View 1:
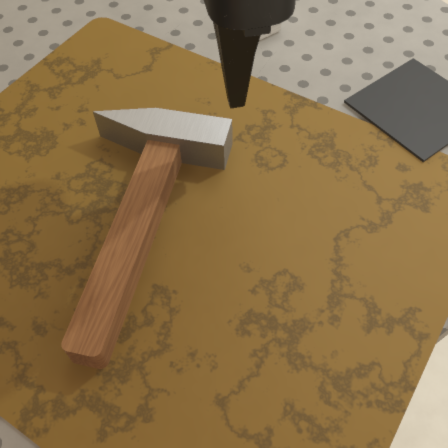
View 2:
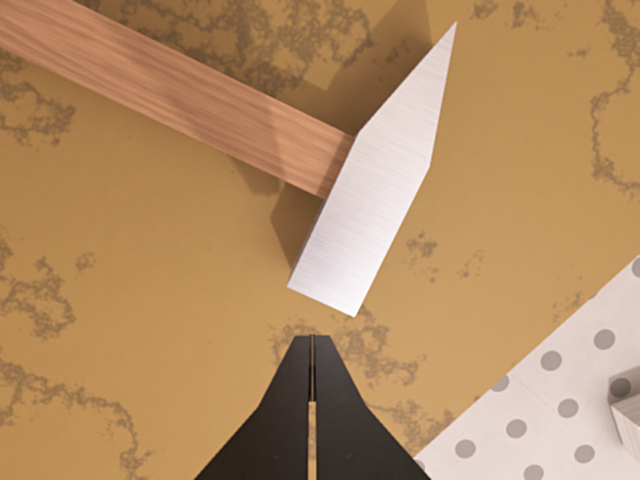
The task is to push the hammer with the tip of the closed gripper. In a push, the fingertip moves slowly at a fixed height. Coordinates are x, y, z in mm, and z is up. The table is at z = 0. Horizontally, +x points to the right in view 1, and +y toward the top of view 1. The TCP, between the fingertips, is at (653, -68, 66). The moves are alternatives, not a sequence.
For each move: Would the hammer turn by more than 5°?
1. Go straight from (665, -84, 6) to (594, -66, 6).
No
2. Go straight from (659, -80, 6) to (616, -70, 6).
No
